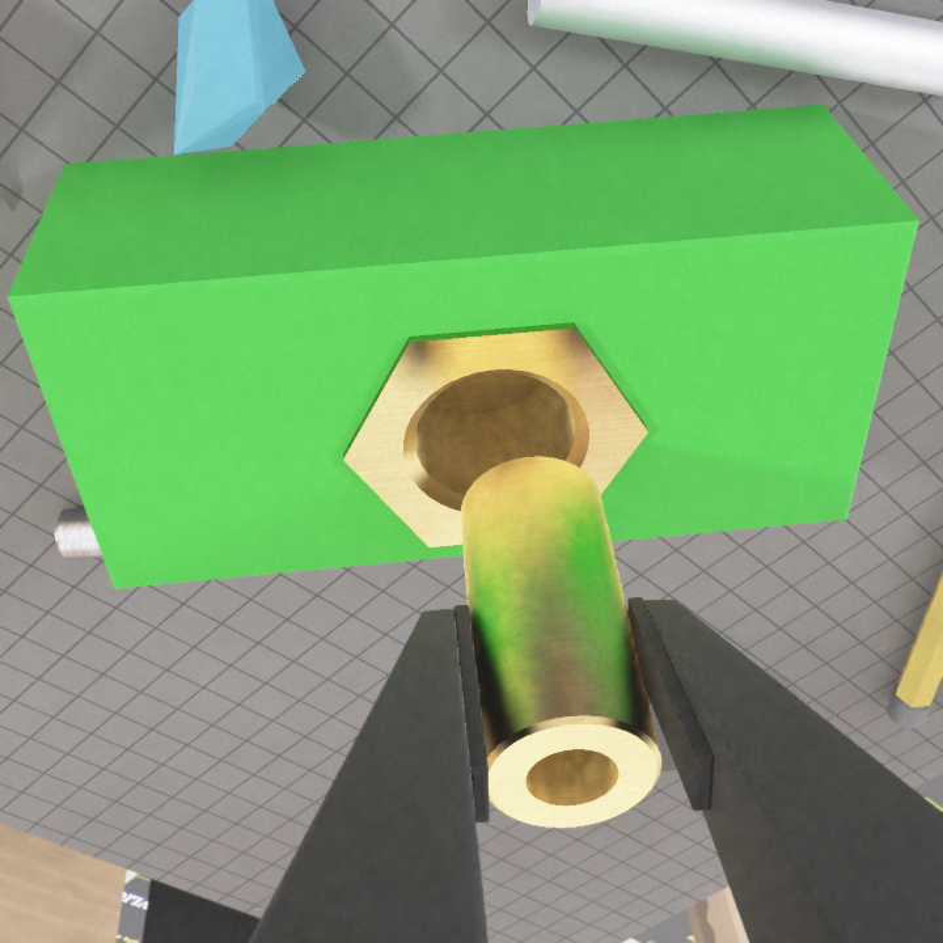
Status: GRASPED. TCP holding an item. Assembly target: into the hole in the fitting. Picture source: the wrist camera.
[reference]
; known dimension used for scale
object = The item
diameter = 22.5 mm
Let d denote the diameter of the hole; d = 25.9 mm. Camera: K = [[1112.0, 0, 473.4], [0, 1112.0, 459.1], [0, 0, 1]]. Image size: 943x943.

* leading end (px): (531, 512)
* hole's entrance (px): (496, 446)
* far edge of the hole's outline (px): (507, 504)
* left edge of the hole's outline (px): (417, 460)
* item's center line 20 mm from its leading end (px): (545, 603)
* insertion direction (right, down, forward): [-0.09, -0.64, 0.76]
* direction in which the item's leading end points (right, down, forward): [-0.06, -0.62, 0.78]
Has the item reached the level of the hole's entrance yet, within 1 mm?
no
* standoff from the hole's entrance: 7.7 mm
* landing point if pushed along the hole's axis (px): (525, 480)
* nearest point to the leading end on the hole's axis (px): (502, 477)
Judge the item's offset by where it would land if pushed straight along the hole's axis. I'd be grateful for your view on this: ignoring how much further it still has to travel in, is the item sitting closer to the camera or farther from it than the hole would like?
farther
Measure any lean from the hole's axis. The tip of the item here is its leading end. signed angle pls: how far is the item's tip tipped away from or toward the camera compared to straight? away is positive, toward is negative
+2°
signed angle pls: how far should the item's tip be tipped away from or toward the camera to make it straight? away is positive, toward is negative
-2°
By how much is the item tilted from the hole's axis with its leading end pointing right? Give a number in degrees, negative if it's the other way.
1
